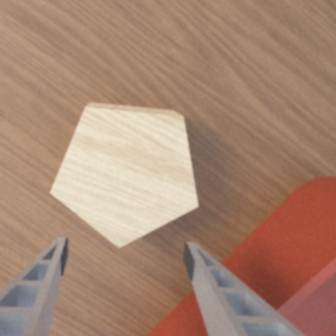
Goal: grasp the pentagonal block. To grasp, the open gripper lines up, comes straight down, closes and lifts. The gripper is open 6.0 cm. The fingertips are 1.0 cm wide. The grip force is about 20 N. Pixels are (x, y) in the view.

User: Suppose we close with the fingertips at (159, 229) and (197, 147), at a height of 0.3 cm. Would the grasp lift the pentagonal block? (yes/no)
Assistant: no
